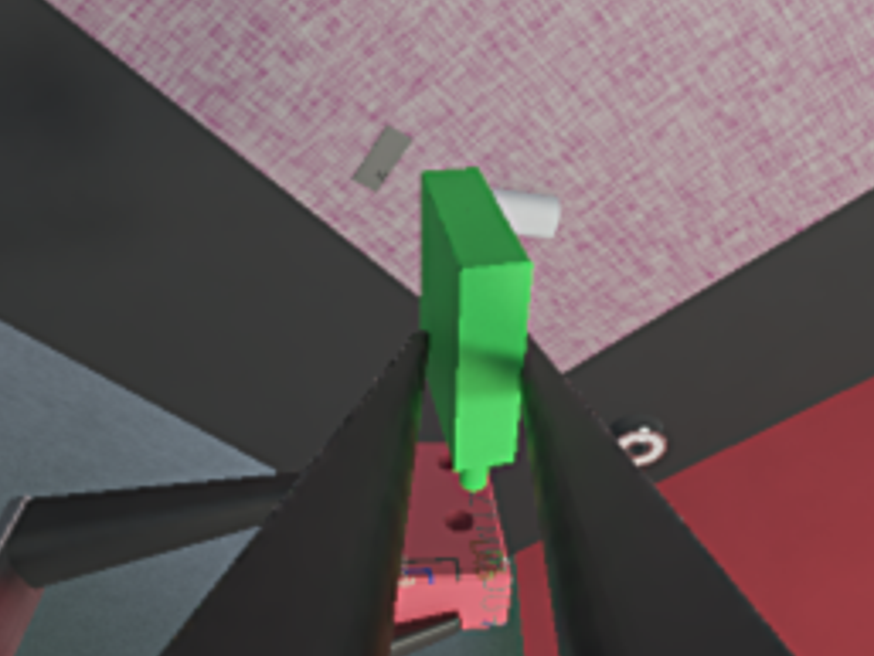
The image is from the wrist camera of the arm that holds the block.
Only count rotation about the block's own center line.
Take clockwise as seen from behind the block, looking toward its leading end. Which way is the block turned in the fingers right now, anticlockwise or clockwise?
Anticlockwise
